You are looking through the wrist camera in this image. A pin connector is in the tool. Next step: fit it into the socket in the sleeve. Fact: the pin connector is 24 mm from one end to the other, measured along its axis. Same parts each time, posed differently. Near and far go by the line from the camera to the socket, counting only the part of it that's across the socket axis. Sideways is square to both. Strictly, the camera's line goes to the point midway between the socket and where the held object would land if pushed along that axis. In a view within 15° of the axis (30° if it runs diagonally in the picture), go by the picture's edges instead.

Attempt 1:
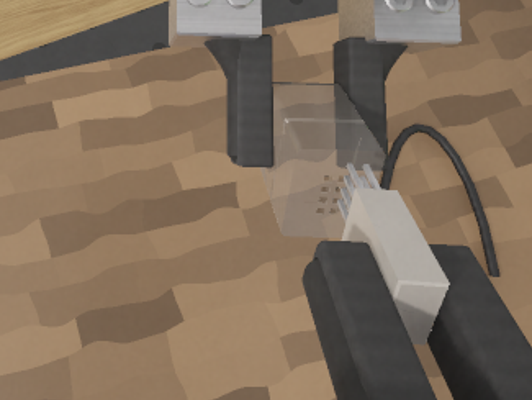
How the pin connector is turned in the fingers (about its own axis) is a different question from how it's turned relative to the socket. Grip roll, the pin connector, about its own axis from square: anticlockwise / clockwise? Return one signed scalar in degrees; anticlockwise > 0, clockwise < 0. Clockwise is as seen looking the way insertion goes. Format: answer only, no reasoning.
0
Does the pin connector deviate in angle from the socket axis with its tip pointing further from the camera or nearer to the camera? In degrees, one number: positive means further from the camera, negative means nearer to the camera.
1
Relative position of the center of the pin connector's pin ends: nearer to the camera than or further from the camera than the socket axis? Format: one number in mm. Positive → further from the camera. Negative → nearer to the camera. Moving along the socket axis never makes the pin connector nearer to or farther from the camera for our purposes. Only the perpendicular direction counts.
-8.0
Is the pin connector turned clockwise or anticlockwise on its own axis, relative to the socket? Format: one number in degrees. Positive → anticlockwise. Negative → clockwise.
0
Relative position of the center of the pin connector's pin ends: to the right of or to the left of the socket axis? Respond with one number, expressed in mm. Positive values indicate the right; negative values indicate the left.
4.1
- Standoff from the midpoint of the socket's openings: 7.1 mm

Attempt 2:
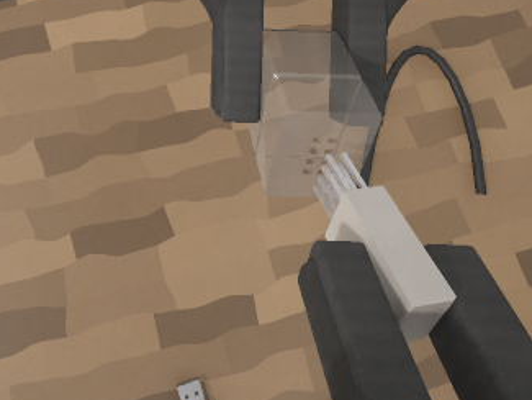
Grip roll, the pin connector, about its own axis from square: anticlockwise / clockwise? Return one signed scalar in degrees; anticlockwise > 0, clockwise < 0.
0
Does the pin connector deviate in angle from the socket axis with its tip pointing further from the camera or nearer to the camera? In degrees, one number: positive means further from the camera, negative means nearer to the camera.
-7
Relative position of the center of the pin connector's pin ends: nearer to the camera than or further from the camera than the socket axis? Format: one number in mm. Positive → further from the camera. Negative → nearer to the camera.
-1.4
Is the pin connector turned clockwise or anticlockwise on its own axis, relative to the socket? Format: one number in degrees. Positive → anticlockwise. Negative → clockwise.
0
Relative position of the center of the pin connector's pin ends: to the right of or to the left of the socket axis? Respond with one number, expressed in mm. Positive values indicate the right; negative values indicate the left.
0.6
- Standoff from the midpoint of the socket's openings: 4.3 mm

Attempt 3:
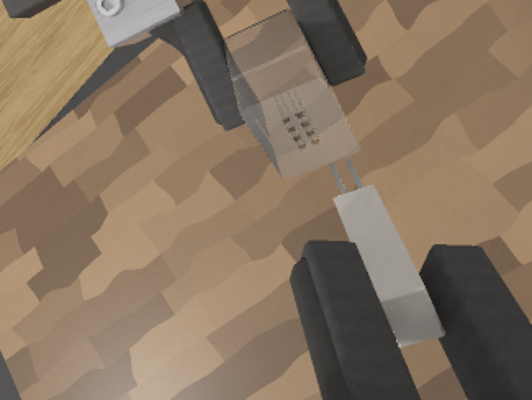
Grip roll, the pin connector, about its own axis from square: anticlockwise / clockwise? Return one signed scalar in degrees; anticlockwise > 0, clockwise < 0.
30
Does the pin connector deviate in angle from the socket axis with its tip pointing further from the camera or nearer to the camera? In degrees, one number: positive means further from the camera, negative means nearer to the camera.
3
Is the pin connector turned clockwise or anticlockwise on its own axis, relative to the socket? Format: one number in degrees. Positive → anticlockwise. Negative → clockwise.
-3
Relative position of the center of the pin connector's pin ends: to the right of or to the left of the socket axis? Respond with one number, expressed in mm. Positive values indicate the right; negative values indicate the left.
4.3
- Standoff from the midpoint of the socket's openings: 11.6 mm

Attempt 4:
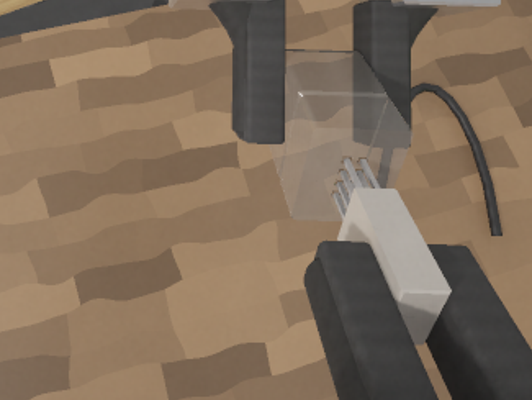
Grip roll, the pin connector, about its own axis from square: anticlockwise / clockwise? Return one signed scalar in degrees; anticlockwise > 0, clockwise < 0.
0
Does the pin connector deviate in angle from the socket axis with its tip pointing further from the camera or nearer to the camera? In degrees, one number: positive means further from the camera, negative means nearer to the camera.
0
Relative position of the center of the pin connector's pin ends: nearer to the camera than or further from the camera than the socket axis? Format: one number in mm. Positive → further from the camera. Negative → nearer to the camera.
-0.2
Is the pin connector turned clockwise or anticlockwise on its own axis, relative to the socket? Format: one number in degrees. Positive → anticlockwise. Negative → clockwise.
0
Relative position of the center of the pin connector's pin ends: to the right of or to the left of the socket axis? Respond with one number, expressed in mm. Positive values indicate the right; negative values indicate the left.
0.0
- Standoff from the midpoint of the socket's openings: 0.2 mm

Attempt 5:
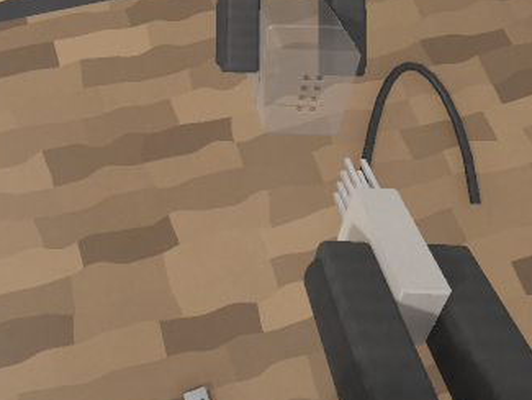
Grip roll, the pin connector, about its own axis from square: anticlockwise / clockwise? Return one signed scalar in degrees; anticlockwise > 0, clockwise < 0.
0
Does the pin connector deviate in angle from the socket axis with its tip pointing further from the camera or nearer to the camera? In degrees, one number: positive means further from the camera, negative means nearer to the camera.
0
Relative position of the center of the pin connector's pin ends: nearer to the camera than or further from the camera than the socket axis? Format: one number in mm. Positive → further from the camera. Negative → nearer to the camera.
0.0
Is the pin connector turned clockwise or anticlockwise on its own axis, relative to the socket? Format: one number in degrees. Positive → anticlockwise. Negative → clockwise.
0
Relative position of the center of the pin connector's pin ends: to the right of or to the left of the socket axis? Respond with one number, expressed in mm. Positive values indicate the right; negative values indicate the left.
0.0
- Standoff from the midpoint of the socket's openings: 22.6 mm

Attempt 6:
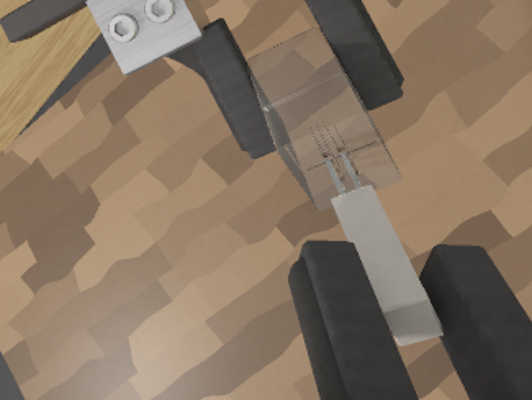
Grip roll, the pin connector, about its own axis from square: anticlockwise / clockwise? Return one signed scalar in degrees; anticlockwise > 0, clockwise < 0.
32
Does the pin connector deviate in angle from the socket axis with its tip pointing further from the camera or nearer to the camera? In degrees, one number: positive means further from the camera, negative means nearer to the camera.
0
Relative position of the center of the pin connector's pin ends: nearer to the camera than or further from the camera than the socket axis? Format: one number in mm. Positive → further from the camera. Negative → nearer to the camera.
-3.1
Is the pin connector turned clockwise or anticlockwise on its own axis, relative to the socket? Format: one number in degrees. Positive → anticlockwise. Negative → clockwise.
-2
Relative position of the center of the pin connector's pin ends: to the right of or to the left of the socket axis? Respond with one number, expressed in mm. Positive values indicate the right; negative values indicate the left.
-0.3
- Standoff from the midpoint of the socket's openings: 3.4 mm

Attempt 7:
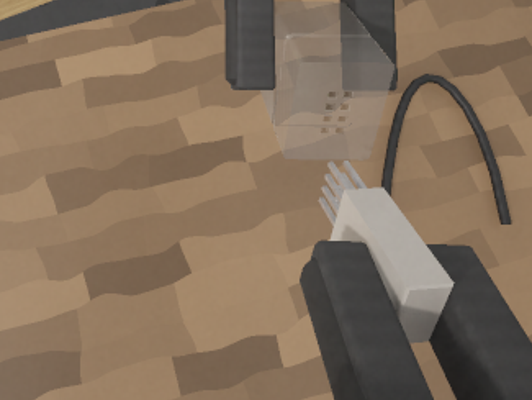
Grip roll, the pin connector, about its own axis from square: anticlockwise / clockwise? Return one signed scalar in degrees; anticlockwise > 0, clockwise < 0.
0
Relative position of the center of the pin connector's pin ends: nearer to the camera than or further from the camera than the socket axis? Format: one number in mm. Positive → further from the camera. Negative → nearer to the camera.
5.1
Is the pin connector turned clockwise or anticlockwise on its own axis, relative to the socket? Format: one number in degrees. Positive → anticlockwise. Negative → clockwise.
-1
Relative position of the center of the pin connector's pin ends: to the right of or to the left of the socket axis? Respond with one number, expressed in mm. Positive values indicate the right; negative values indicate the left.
-5.3
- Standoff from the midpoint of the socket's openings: 8.9 mm

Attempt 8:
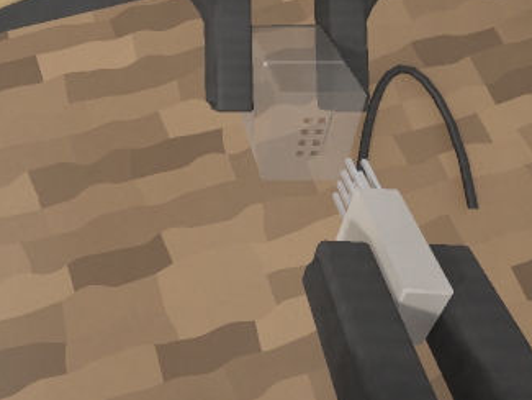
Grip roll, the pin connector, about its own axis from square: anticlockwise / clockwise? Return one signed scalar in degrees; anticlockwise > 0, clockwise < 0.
-3
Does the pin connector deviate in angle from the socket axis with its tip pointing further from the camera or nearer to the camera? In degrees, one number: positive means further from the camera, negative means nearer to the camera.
1
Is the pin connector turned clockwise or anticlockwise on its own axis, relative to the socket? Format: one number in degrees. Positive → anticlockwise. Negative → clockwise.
-4
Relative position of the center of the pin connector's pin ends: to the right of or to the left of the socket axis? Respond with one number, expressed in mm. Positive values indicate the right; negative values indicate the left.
2.8
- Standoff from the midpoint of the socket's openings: 9.9 mm
